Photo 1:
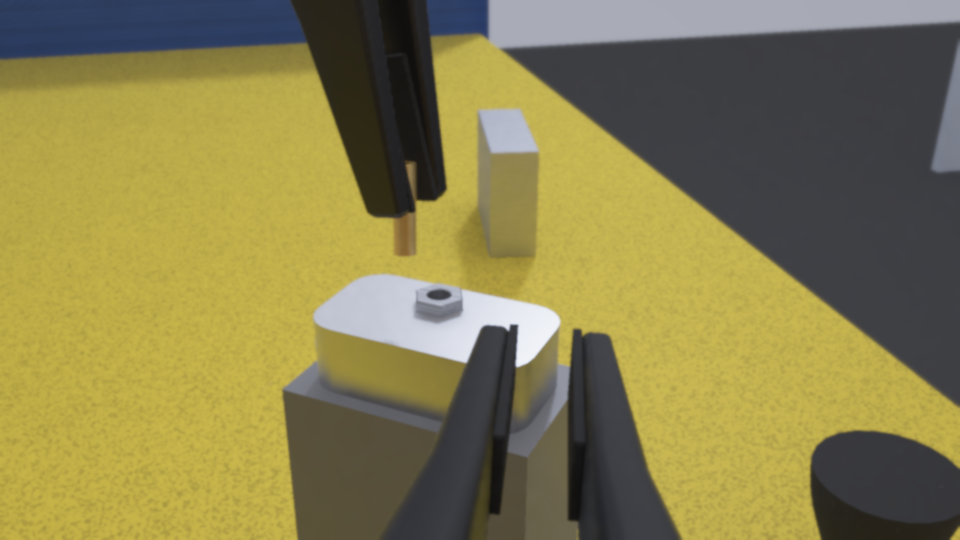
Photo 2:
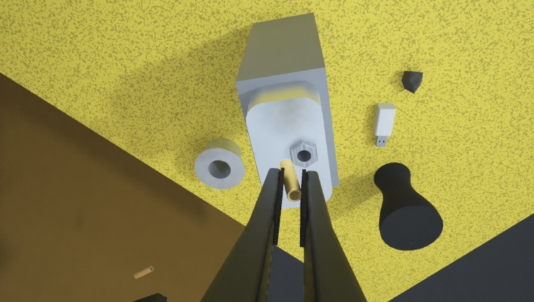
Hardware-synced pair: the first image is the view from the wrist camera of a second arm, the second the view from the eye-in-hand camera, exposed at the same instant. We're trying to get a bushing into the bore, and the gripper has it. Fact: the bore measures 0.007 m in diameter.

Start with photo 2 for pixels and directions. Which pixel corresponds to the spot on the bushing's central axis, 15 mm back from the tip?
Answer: x=291, y=182

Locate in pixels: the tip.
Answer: x=286, y=164

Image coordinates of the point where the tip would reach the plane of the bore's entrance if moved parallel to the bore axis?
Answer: x=286, y=147

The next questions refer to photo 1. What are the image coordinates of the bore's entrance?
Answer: x=439, y=294

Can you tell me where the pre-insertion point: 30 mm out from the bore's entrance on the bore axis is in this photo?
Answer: x=437, y=196

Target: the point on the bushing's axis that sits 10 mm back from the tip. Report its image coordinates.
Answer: x=404, y=218

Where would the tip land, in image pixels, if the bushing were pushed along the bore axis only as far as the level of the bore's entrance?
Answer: x=406, y=301

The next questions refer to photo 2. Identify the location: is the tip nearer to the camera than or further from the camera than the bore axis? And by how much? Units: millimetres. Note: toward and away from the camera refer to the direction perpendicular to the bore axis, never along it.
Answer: 5.2 mm nearer

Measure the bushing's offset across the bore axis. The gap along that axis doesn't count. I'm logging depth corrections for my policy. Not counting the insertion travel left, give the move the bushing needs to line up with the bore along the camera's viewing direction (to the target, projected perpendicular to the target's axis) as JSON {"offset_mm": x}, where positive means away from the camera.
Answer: {"offset_mm": 5.2}

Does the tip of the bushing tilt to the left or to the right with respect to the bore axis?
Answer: Left

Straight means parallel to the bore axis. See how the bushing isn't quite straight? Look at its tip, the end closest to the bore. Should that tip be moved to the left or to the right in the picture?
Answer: Right

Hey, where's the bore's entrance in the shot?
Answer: x=304, y=156

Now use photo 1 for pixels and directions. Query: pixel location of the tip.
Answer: x=405, y=253

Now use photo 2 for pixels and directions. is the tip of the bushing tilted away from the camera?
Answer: yes

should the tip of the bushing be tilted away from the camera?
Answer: no

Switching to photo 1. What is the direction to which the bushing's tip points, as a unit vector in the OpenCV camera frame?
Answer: [-0.01, 0.96, 0.28]

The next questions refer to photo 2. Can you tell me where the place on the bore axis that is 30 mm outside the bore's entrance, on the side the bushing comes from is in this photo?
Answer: x=306, y=194
